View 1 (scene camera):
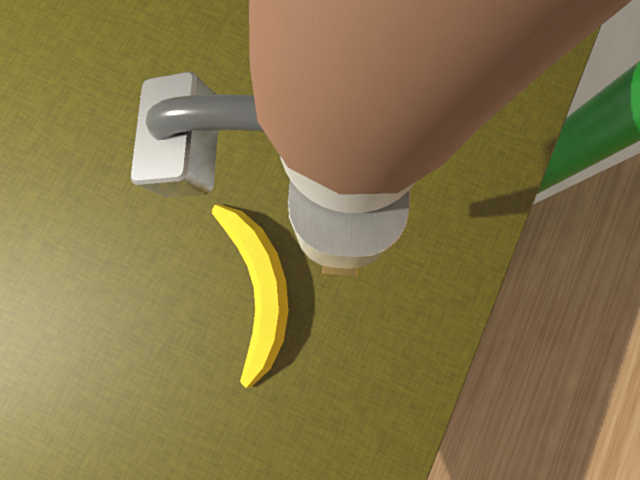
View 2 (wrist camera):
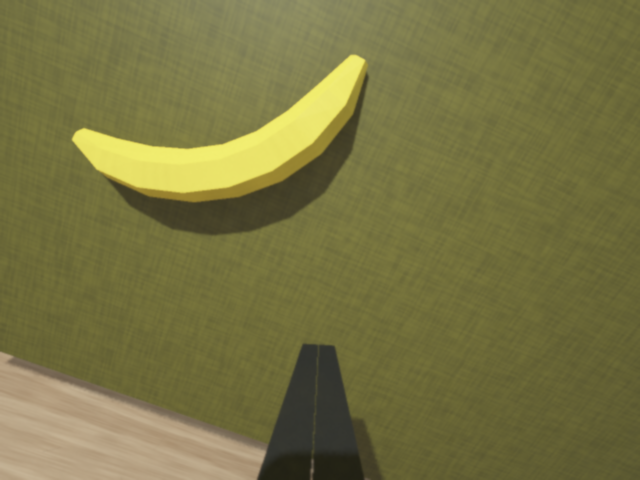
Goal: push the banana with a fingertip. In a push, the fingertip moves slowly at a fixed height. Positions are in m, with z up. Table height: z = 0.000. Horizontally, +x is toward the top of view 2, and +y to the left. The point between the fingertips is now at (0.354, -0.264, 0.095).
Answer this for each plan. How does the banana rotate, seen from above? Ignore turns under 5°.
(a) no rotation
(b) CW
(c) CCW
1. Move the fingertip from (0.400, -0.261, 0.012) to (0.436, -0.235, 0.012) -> c
